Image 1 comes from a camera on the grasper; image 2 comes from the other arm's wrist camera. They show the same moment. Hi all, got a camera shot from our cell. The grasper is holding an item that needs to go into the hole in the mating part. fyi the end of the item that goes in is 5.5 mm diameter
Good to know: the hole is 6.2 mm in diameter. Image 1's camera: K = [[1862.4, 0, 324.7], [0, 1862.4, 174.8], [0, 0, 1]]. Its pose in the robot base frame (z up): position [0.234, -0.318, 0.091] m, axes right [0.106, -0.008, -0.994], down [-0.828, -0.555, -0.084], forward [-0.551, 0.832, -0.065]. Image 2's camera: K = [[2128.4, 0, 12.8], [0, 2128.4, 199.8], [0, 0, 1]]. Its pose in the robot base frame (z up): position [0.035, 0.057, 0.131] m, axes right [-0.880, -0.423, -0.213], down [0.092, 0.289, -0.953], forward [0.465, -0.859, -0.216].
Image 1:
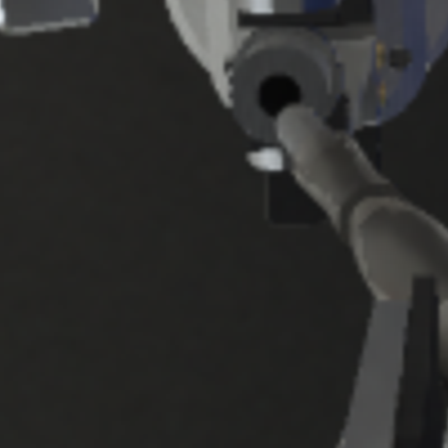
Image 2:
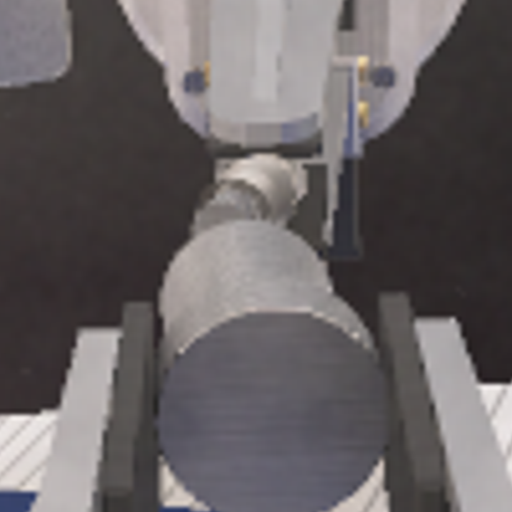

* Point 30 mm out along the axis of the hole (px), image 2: [220, 191]
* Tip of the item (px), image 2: [221, 228]
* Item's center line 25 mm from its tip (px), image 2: [239, 212]
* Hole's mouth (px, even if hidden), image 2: [245, 300]
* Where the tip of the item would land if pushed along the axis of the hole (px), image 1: [306, 93]
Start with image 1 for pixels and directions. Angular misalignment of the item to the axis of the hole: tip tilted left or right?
Left
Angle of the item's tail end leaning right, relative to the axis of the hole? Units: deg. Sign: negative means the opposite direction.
15
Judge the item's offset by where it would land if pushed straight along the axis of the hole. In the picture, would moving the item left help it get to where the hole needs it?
Yes
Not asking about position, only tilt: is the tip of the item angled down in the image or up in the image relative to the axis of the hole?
Up
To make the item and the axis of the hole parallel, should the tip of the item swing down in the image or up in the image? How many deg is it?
7° down
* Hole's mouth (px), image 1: [279, 95]
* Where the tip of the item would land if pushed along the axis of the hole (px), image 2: [246, 343]
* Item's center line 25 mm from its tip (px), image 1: [346, 185]
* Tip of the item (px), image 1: [296, 125]
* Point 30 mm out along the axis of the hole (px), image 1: [266, 127]
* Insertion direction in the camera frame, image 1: [0.03, -0.17, 0.98]
